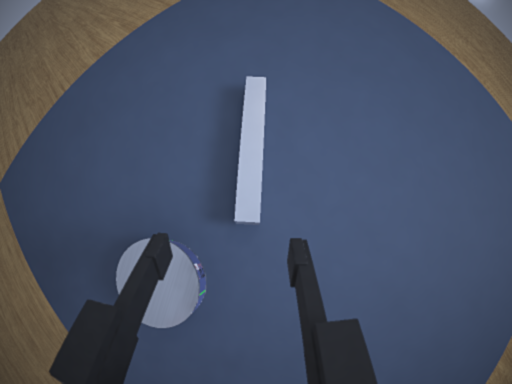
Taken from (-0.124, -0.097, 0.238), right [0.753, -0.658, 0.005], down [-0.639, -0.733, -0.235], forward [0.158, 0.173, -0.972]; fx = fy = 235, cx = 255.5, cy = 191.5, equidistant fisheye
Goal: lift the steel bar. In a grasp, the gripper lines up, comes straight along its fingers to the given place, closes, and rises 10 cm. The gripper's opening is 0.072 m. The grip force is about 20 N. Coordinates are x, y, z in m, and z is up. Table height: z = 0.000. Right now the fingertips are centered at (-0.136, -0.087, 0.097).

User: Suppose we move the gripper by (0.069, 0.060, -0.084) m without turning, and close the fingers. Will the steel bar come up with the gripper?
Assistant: Yes
